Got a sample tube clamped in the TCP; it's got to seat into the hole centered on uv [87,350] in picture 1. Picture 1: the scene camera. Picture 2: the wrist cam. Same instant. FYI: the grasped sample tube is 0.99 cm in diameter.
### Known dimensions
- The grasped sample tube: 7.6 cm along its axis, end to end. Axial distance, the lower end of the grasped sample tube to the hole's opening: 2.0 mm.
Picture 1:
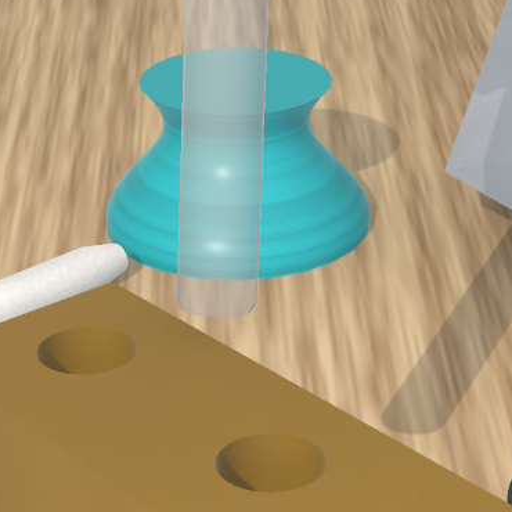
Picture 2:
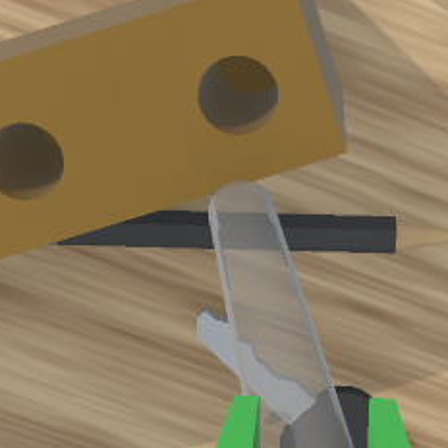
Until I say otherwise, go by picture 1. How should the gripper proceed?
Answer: Swing the sample tube's back end 3.6° left and 11.6° toward the camera, pivoting on its tip. Shift the sample tube 16.0 mm left and 5.8 mm toward the camera. Then slide it straight in.
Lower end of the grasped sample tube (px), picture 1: (216, 307)
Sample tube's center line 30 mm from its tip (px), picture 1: (224, 66)
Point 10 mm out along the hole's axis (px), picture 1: (82, 275)
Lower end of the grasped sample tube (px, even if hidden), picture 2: (240, 208)
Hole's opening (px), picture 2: (238, 95)
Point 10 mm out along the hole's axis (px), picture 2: (232, 108)
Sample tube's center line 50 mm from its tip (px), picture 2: (285, 382)
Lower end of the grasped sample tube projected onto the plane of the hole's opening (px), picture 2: (241, 204)
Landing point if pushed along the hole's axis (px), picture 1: (217, 322)
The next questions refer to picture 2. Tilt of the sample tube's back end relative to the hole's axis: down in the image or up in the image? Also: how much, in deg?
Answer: Down, 7.1°
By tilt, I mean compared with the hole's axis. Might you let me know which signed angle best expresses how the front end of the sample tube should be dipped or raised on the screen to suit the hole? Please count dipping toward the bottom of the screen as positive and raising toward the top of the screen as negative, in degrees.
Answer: +7.1°
